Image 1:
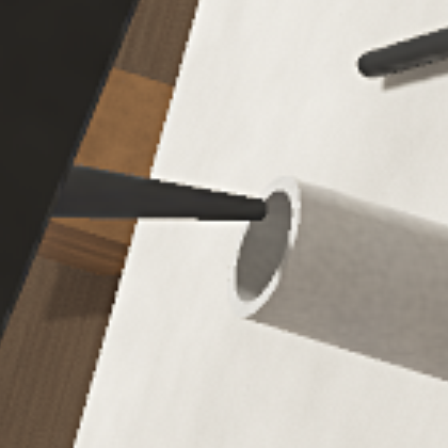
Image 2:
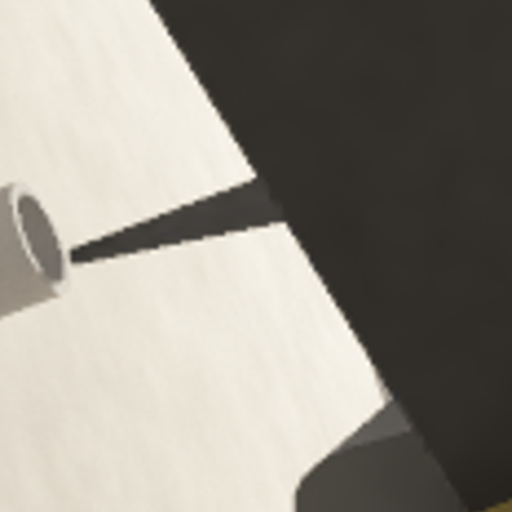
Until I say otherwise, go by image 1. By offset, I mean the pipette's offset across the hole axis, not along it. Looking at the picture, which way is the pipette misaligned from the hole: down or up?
Up
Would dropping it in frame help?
Yes
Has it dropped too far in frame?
No
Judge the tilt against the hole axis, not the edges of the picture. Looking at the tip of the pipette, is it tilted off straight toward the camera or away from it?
Away
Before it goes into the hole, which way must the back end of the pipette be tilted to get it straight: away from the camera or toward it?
The back end must be tilted 13° away from the camera.
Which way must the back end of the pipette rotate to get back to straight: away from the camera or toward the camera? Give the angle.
Away from the camera, 13°
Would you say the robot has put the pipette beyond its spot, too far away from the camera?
No
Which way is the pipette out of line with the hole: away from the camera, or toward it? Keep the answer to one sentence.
It is out of line toward the camera.
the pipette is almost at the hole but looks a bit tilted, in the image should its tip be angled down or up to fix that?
its tip should be angled down.
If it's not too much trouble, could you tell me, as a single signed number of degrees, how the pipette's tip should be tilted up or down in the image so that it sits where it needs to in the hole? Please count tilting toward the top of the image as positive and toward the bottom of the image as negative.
-11°
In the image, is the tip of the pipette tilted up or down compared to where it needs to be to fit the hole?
up
